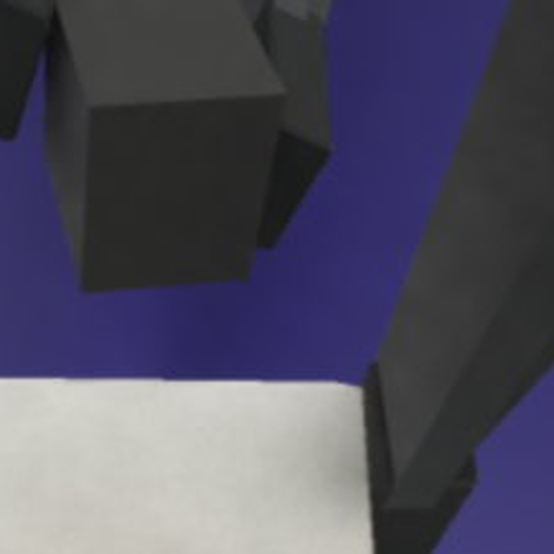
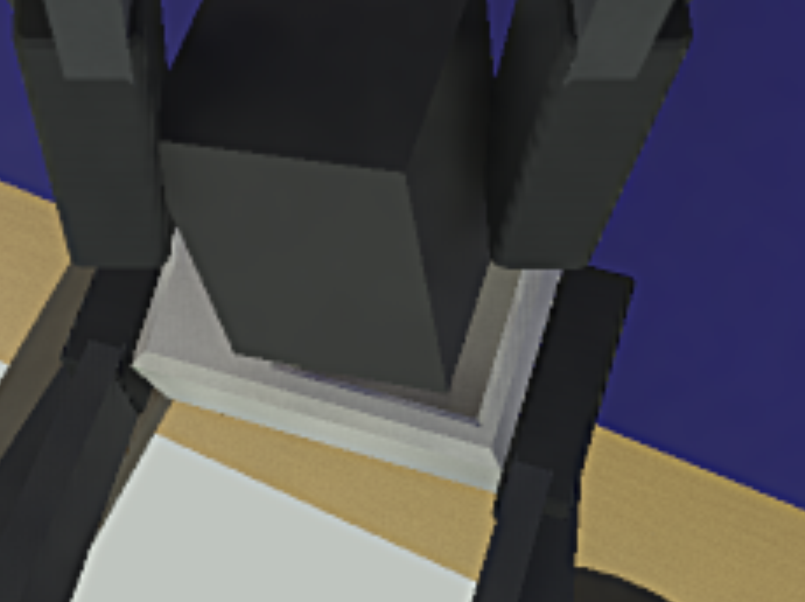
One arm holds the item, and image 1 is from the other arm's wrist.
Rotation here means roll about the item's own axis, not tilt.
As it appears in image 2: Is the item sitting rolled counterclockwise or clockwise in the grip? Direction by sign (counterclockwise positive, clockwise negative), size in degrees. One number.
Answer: -19
